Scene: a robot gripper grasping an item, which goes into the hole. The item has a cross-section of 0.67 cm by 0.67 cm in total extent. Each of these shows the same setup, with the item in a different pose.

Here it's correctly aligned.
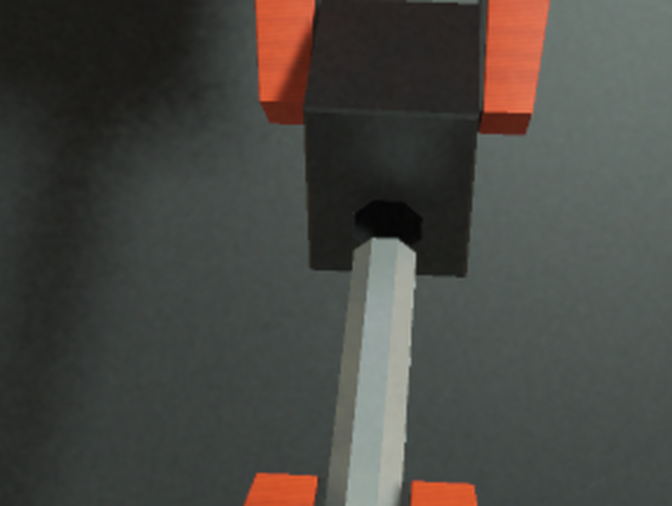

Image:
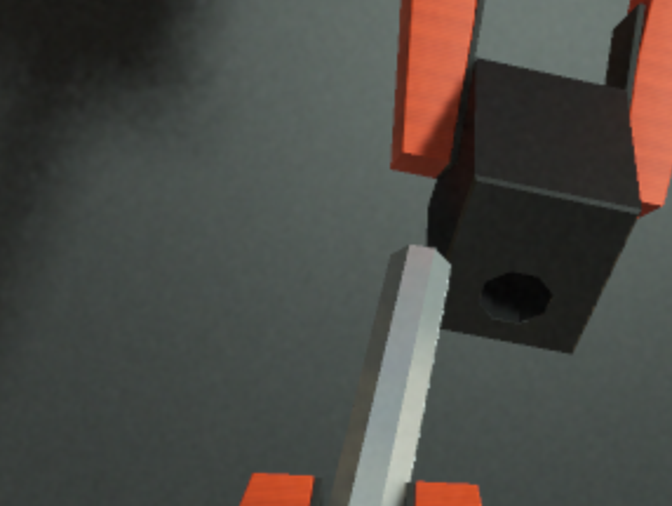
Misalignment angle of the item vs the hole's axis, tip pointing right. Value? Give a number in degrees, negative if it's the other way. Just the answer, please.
6.1
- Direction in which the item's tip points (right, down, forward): [0.15, -0.64, 0.75]
